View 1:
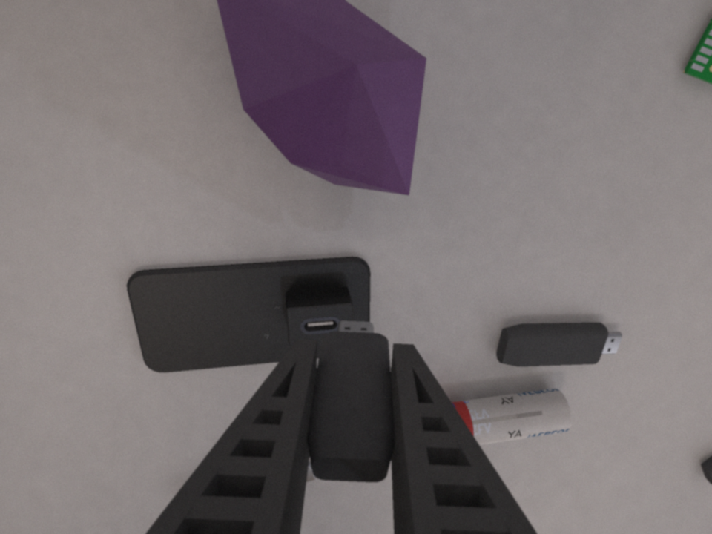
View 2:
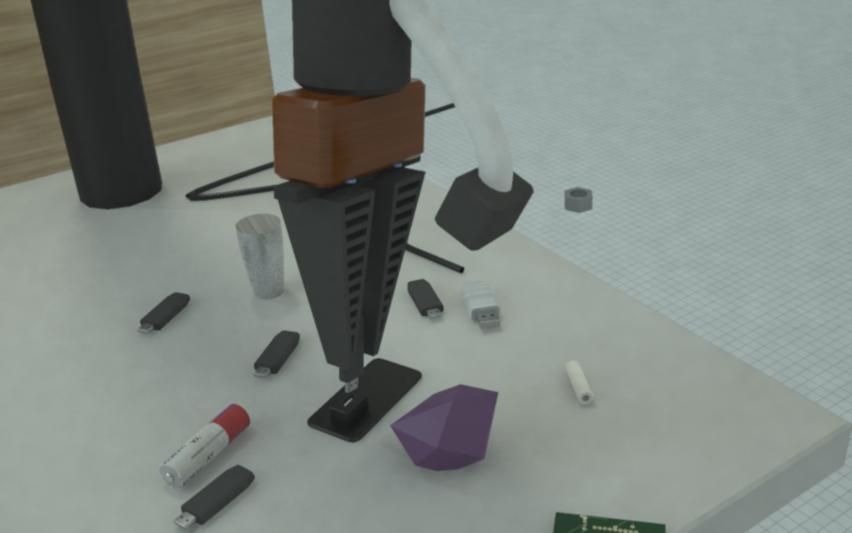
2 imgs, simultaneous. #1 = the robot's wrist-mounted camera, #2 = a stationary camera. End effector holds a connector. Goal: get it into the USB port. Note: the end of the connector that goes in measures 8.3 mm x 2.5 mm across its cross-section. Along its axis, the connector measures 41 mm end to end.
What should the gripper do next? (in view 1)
Tilt the connector's rear end 10° to the right, pivoting on its tip. Shift the connector 8 mm to the left and 8 mm further from the camera. Then guide it straight in.

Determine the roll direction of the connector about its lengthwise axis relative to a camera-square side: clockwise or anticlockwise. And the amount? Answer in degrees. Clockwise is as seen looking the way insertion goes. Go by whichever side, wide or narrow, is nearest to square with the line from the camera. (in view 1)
0°
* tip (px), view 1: (355, 325)
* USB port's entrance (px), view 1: (320, 325)
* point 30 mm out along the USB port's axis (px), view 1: (333, 402)
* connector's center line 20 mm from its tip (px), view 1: (353, 382)
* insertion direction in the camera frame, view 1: [-0.15, -0.43, 0.89]
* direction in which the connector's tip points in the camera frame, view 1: [0.02, -0.45, 0.89]
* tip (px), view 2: (351, 389)
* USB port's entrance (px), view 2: (348, 400)
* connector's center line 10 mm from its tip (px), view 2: (351, 371)
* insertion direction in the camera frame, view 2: [0.05, 0.86, 0.50]
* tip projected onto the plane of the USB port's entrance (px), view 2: (354, 413)
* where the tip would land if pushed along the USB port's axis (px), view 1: (347, 294)
